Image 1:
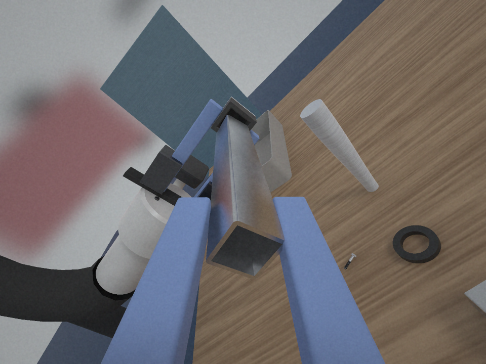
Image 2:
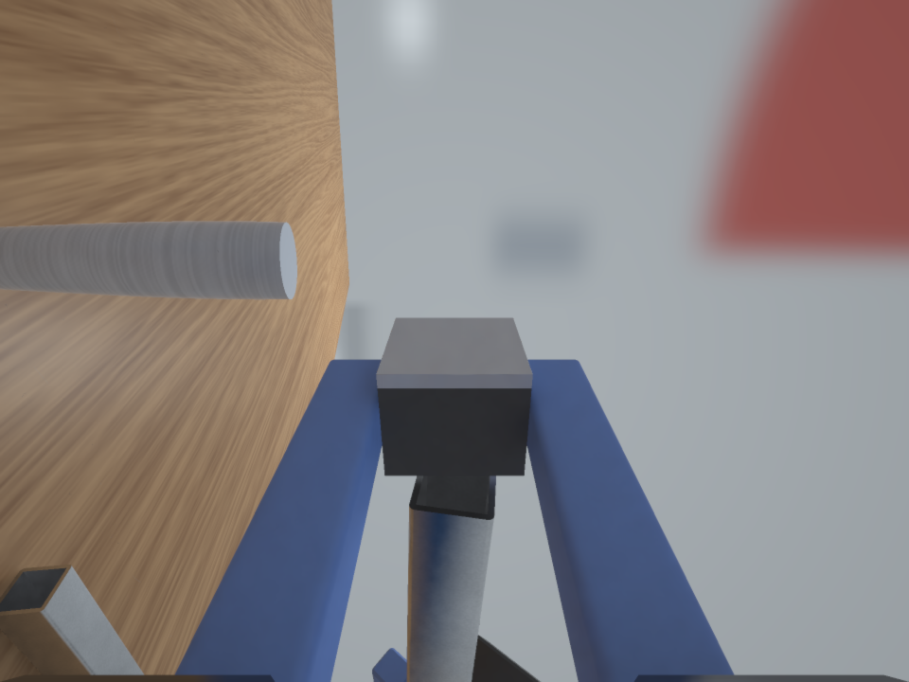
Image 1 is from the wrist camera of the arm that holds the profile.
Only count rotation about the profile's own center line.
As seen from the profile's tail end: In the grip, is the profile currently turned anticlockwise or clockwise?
Clockwise
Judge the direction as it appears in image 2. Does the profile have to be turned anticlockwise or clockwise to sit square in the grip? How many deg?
31° clockwise
